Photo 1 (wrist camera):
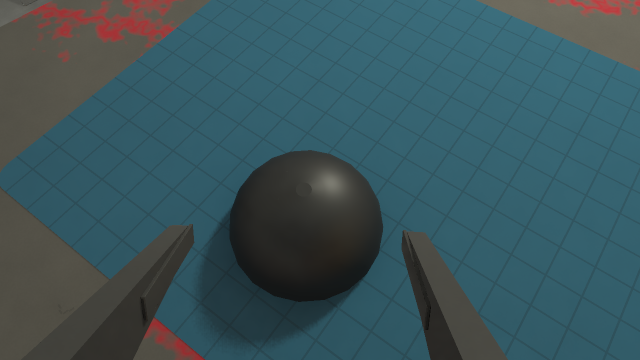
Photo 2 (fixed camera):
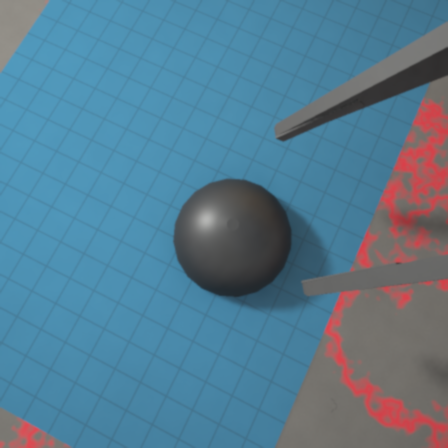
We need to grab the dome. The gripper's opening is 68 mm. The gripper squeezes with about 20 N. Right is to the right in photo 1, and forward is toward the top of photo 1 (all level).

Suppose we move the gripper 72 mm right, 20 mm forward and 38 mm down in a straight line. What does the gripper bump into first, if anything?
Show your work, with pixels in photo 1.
Path of the gripper's tip: [297, 236] to [475, 226]
Height above the table: 52 mm to 14 mm
After 45 mm, a finger hits the dome at [307, 235].
Answer: The dome
